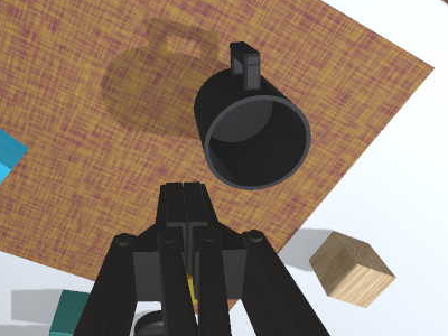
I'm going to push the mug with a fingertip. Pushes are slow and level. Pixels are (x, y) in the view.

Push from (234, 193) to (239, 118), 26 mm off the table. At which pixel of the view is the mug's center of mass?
(242, 115)

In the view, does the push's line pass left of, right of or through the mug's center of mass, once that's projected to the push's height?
Through it

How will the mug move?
It slides along with almost no turn.
